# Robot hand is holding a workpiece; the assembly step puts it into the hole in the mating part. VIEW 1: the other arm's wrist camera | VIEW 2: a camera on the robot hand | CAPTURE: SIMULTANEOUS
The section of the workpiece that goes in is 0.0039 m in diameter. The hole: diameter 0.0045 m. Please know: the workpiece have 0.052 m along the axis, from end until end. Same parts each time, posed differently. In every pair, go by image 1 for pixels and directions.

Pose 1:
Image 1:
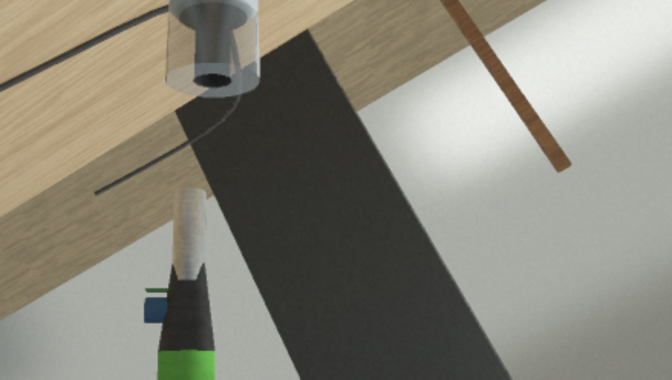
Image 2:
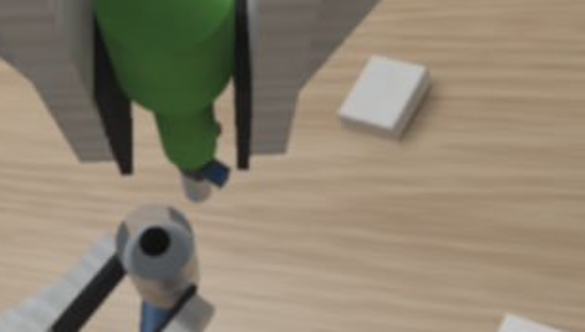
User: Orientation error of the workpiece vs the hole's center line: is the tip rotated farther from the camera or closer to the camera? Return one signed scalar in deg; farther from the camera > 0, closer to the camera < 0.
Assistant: 1
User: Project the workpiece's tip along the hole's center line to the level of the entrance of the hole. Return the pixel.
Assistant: (192, 101)

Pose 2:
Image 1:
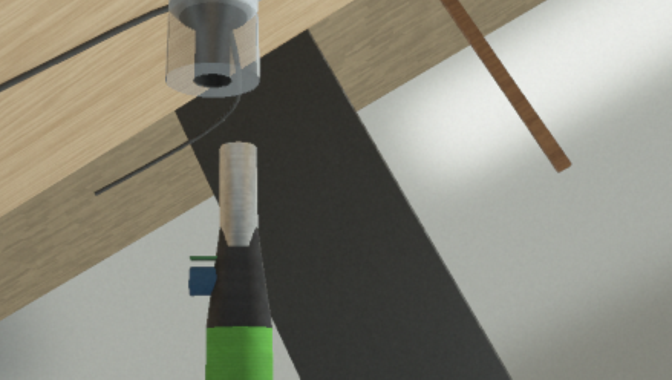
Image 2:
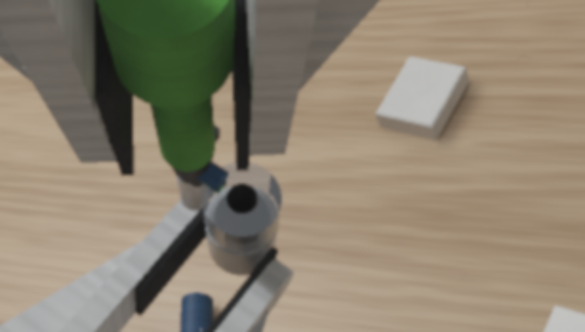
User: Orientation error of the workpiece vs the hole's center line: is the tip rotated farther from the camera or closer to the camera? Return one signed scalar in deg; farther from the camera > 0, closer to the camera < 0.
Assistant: 0
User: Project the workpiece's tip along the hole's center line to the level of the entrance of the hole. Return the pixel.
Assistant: (237, 59)

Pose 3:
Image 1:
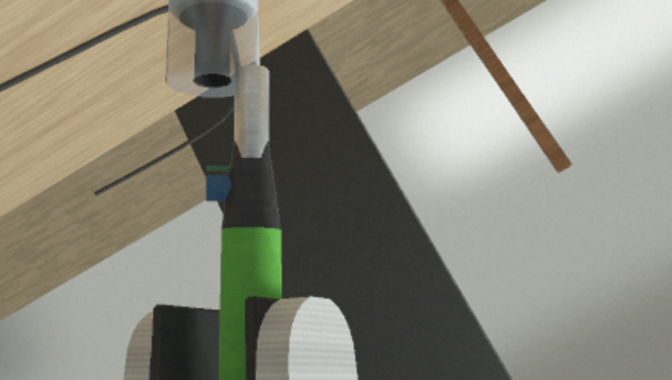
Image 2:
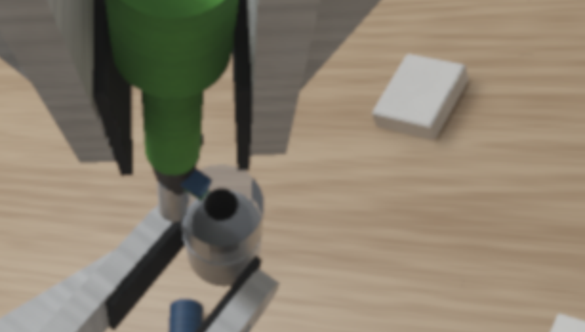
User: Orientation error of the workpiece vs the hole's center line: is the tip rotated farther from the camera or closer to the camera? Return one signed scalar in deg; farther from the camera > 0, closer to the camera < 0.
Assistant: -5
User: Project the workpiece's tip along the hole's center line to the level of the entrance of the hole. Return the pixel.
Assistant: (251, 67)

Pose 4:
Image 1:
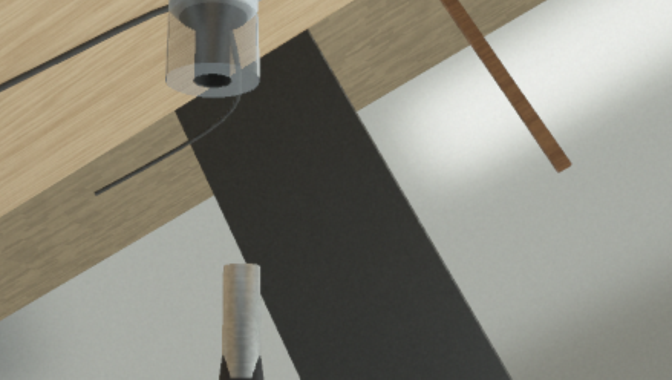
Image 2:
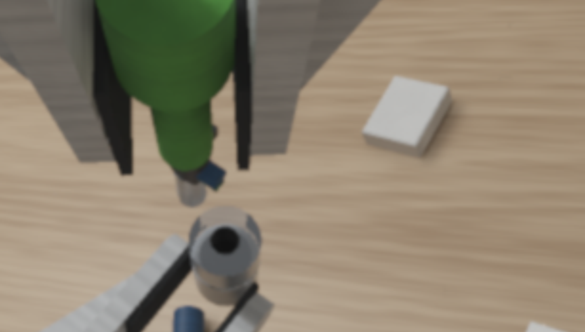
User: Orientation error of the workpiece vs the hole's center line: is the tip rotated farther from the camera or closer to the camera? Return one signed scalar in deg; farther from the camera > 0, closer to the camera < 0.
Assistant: 0
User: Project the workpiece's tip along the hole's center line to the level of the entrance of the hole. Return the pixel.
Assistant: (240, 73)

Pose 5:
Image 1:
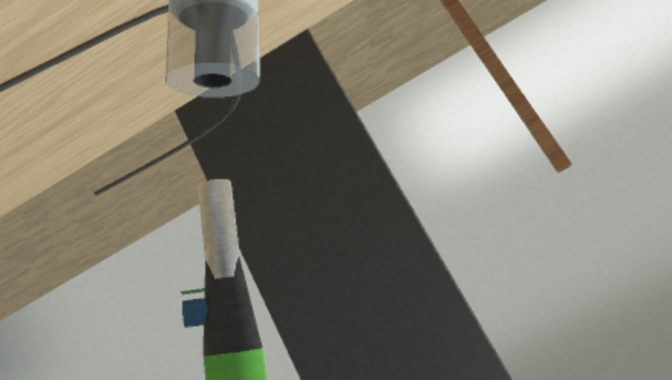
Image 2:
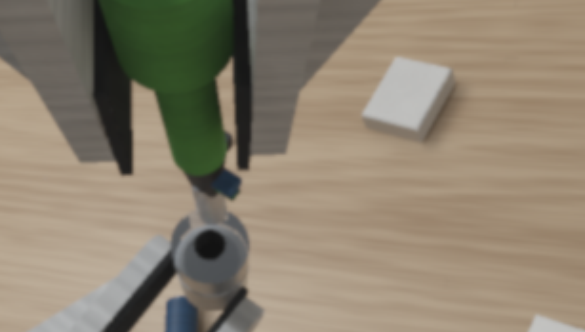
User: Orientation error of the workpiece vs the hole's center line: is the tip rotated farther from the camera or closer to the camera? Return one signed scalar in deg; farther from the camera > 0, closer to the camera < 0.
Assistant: -3
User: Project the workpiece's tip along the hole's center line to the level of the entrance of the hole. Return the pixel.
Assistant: (215, 85)

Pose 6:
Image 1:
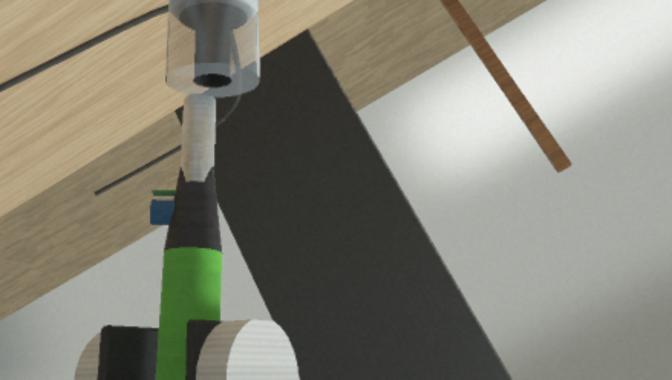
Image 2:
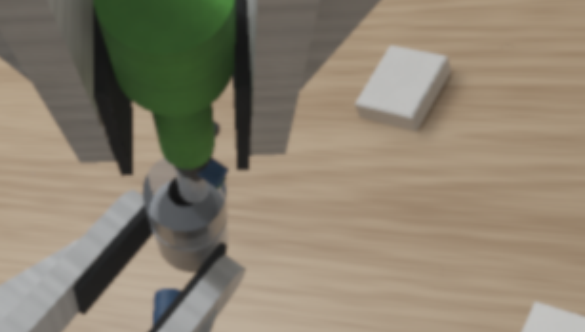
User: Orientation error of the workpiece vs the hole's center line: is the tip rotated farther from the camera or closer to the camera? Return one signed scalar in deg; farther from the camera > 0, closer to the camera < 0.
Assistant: 2
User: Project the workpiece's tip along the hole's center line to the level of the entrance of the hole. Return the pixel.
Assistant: (200, 82)
